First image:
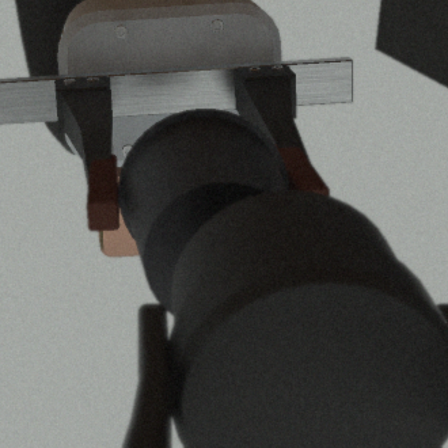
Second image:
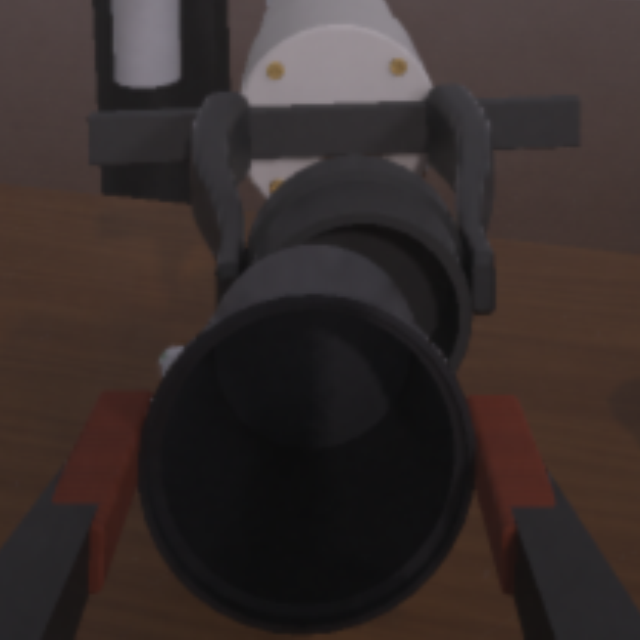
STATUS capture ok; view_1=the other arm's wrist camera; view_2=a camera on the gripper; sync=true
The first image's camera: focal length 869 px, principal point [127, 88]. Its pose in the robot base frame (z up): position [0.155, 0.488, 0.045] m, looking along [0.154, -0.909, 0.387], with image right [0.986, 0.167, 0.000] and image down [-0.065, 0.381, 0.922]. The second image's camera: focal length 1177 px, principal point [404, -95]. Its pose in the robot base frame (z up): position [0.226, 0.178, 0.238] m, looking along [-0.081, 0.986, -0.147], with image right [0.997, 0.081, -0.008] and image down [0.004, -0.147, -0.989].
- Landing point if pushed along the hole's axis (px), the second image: [311, 293]
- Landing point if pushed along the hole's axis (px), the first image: [235, 317]
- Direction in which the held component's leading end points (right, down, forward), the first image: [0.02, 0.23, -0.97]
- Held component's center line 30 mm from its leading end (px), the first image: [206, 203]
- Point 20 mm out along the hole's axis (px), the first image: [266, 236]
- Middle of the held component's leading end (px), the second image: [313, 348]
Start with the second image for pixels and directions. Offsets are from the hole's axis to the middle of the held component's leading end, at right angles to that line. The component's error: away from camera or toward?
Toward the camera.
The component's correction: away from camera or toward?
Away from the camera.
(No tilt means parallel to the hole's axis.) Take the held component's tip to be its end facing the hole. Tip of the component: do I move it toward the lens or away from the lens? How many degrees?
Toward the lens, 5.5°
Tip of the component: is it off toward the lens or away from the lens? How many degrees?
Away from the lens, 5.5°
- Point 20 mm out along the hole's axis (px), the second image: [366, 376]
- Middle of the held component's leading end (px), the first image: [223, 258]
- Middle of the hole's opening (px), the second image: [360, 321]
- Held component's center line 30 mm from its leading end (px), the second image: [309, 431]
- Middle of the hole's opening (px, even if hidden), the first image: [284, 291]
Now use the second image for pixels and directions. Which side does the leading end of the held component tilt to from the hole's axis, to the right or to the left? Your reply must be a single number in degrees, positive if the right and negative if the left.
0.9
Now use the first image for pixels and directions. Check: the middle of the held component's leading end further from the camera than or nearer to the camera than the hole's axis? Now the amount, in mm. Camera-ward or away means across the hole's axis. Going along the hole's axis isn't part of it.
Further, 3.0 mm
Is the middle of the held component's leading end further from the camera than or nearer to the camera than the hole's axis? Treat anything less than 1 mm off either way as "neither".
Further
